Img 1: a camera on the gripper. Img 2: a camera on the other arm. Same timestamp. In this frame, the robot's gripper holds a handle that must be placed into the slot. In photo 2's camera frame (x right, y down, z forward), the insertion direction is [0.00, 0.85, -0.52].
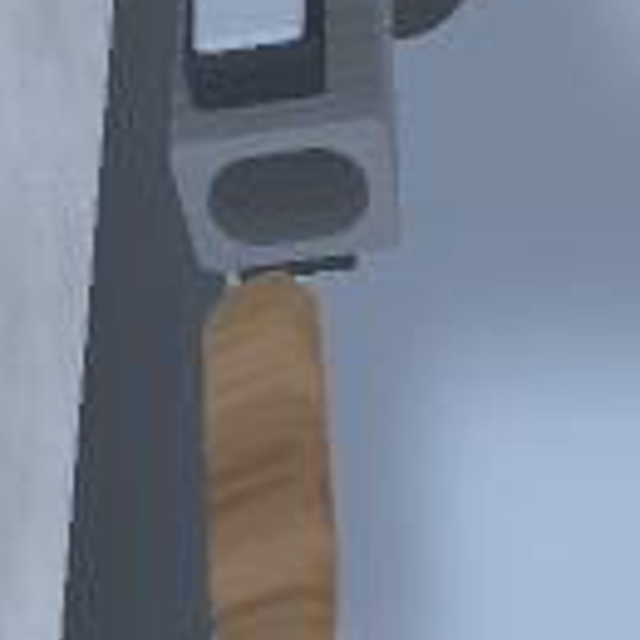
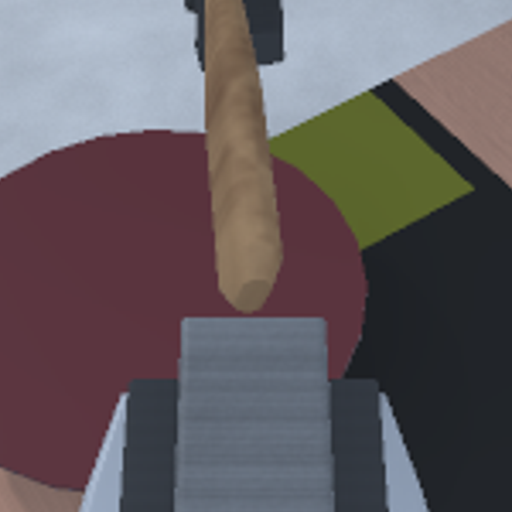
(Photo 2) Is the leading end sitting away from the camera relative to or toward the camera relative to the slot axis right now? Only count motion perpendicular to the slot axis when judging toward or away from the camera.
away

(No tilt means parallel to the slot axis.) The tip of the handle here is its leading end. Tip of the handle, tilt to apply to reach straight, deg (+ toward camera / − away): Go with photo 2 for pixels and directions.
2.4°

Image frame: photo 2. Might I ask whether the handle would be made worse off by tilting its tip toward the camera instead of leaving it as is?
No

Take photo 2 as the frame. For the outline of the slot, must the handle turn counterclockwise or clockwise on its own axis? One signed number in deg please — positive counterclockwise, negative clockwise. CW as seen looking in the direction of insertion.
-18.4

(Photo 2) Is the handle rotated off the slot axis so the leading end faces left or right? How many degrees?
right, 4.7°

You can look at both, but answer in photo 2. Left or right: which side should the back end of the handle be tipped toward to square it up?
Right
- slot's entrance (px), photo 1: (288, 198)
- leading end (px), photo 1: (259, 291)
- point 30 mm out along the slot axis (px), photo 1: (285, 397)
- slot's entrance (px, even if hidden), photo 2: (253, 370)
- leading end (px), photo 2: (252, 296)
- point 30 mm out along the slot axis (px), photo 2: (252, 194)
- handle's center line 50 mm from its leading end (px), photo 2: (226, 38)
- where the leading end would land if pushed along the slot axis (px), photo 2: (253, 383)
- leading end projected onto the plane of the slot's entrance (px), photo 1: (262, 202)

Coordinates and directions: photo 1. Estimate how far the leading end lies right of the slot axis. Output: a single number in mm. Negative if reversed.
-2.8

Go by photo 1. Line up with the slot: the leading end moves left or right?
right

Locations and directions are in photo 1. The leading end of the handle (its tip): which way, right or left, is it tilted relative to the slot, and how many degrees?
Left, 3.2°

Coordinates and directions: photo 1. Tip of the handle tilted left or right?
Left
